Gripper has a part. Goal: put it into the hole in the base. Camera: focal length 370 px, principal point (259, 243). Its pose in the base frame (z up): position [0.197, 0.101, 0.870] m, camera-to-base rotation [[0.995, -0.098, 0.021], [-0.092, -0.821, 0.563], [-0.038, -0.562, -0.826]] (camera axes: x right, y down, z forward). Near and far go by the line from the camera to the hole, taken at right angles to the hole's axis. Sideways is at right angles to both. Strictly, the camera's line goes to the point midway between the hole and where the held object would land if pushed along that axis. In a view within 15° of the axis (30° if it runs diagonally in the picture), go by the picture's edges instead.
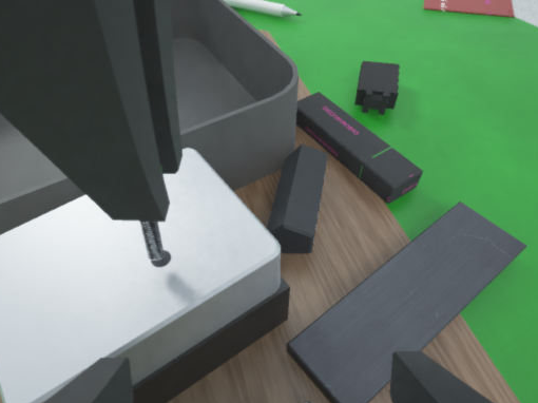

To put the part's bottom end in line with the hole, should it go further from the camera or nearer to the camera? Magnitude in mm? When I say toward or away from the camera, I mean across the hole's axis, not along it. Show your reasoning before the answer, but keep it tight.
Tip at (156, 256), hole at (161, 258)
Gap along the axis ≈ 4.8 mm
Pushed straight in, it lands at (160, 264)
Its miss has a component of 5.0 px nearer to the camera
Scale that way ≈ 2.6 px/mm
Offset = 5.0 / 2.6 = 1.9 mm
Answer: Further, 1.9 mm

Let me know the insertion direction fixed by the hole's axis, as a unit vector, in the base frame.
[0.00, 0.00, -1.00]

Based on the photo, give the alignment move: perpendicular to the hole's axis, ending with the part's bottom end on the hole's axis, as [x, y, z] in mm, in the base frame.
[0.1, 2.1, 0.0]

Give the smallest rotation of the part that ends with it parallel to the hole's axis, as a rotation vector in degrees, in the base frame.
[18, -4, 0]

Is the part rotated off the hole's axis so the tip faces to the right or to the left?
Left

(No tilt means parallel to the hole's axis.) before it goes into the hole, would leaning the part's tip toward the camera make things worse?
yes

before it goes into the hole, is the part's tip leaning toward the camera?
yes
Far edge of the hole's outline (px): (157, 251)
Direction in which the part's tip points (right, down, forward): [-0.01, 0.80, 0.60]
